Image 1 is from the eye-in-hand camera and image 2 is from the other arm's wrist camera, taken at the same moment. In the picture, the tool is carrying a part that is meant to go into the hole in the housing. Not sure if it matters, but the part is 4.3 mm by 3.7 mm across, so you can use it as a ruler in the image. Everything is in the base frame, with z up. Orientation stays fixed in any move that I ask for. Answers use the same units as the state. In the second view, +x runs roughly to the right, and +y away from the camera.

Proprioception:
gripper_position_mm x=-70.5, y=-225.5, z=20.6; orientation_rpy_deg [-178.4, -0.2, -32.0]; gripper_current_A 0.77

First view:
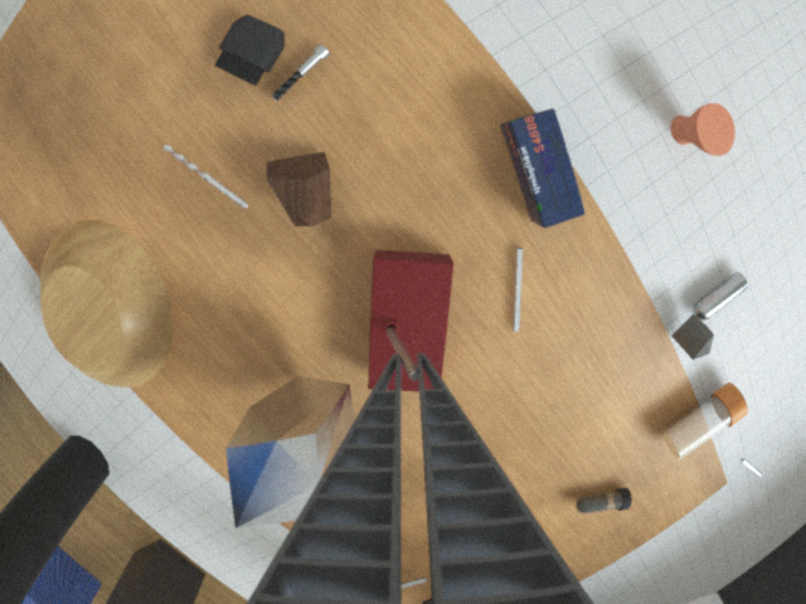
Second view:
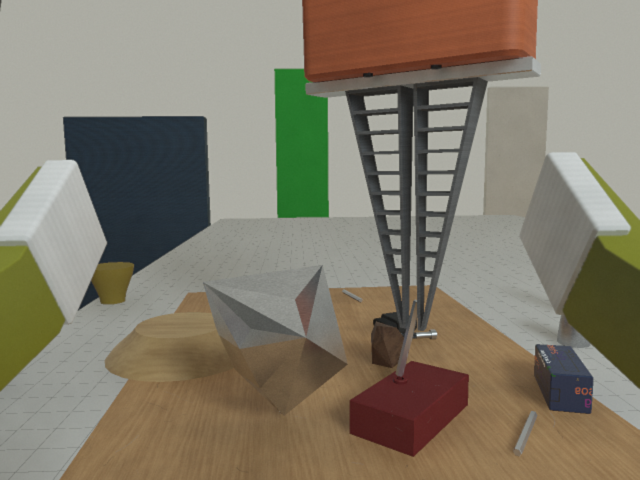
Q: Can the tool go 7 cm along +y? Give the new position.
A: x=-70.5, y=-155.5, z=20.6
